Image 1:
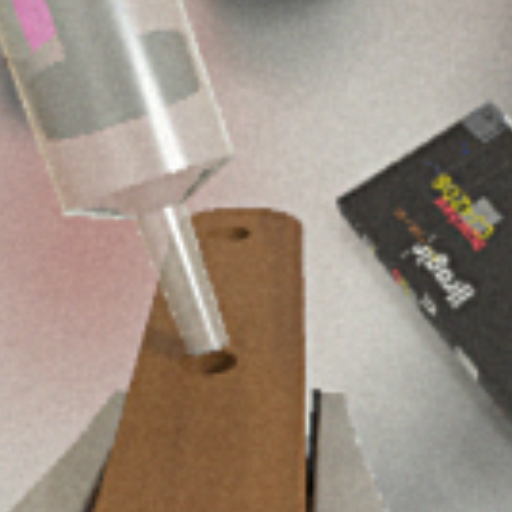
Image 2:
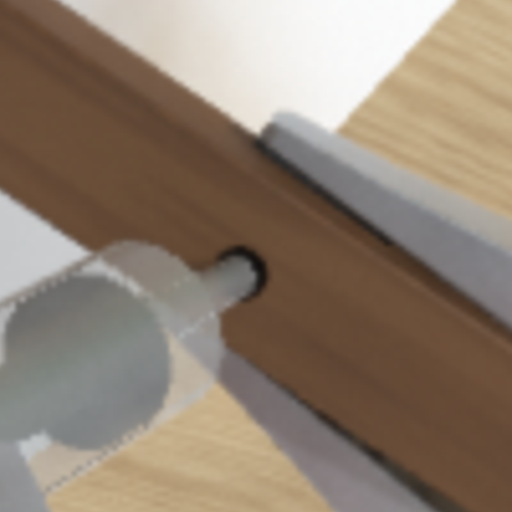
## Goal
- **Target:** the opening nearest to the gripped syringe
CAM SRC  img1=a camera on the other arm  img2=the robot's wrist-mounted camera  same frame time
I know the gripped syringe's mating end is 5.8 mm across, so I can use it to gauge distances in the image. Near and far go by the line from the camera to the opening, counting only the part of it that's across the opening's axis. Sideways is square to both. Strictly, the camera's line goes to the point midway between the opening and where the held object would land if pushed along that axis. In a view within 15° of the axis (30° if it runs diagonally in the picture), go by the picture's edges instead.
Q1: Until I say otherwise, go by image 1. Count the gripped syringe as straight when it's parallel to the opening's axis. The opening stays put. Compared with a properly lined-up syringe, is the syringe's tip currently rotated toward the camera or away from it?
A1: The tip is rotated 19° toward the camera.
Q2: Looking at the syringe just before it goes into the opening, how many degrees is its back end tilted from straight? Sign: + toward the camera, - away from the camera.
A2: -19°
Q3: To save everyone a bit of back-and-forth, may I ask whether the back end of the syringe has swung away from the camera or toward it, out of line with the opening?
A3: Away
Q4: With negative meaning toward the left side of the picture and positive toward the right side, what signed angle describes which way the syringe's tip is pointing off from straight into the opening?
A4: +17°
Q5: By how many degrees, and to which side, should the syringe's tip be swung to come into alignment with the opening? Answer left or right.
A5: 17 degrees, left
